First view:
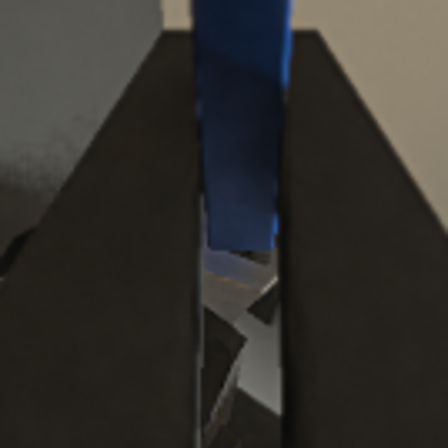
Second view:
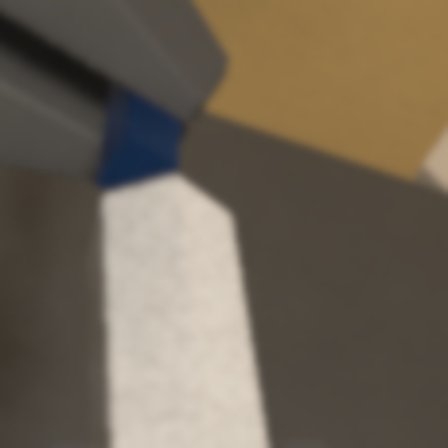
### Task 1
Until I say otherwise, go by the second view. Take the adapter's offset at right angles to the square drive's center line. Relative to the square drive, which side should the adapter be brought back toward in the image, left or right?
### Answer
Left
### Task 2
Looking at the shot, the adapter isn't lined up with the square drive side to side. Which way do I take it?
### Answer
Left
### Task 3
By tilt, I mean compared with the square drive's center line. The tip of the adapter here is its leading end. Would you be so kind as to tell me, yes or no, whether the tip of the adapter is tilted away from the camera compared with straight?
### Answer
No
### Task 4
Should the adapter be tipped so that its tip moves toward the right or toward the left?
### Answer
Its tip should move toward the right.
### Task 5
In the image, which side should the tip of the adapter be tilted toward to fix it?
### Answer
Right
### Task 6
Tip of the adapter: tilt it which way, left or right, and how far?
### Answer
5.2° to the right
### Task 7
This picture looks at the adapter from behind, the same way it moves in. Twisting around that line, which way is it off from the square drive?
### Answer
Counterclockwise.
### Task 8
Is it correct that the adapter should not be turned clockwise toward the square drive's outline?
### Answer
No
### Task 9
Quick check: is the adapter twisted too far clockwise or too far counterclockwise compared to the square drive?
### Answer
counterclockwise
